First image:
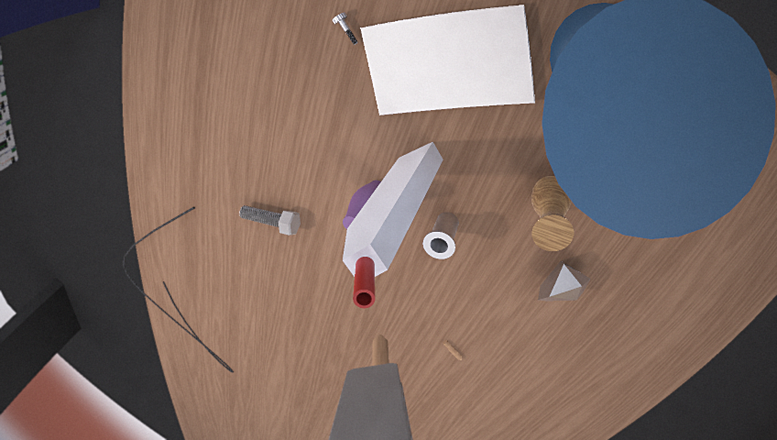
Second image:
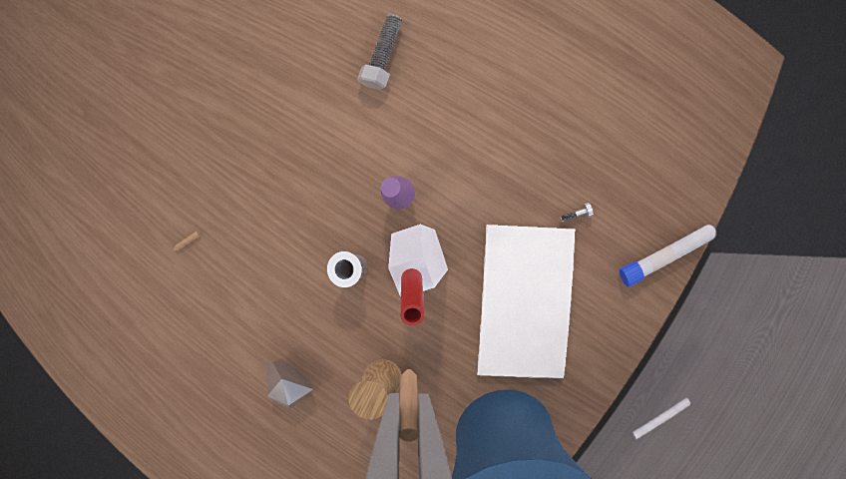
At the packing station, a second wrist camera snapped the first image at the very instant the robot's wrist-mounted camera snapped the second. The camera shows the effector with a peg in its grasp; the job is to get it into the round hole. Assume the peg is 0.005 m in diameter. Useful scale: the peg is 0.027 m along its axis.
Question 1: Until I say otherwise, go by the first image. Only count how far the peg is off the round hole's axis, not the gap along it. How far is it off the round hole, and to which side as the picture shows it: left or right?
5.7 mm to the right

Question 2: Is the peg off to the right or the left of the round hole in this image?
The right
